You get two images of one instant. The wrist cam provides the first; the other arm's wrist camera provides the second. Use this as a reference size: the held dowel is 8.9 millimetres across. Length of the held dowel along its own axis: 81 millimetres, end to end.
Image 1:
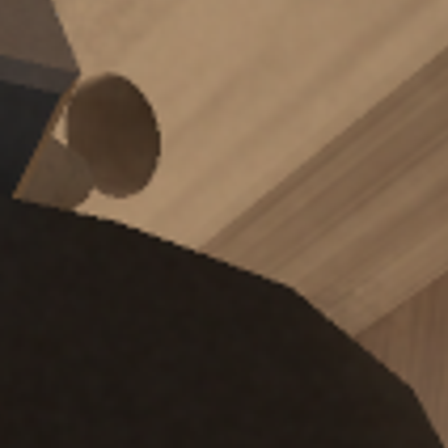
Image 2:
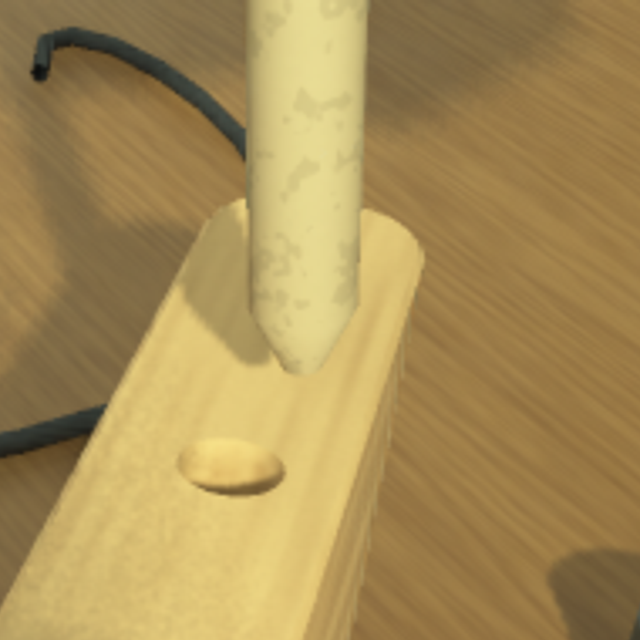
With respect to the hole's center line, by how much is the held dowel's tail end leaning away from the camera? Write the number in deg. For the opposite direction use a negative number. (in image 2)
-1

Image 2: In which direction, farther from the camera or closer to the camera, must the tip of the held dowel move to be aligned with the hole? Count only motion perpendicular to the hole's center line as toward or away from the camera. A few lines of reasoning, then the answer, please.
Image 2: tip at (302,365), hole at (231,467)
Image 1: tip at (77,179), hole at (111,135)
Let g be the gap along the axis, d the offset away from image 2's camera, and s the offset to the right in image 2
s ≈ 4.7 mm
In image 2 it looks 8.7 mm out along the axis: 0.87 g + 0.5 d - 0.01 s = 8.7
In image 1 it looks 2.8 mm out along the axis: 0.7 g - 0.6 d - 0.39 s = 2.8
Solving: g = 8.7 mm, d = 2.4 mm
Answer: closer

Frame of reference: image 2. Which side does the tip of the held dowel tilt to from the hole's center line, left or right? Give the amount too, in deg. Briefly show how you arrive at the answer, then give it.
Tip at (302,365)
20 mm back along its center line: (305,117)
If it were straight, that would be at (340,117)
The difference has a component of 35.0 px left
At about 13.34 px/mm, that's 35.0 / 13.34 = 2.6 mm
Its tail end leans asin(2.6 / 20) = 7° that way, so its tip points right
Answer: 7 degrees right
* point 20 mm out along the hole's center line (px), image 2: (261,236)
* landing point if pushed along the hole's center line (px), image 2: (287,460)
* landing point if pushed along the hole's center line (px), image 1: (164,165)

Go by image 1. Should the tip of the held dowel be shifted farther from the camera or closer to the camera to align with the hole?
farther

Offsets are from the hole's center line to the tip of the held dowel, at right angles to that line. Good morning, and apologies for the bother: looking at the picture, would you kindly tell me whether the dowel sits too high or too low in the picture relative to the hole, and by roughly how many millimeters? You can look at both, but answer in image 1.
Too low, by 2.7 mm
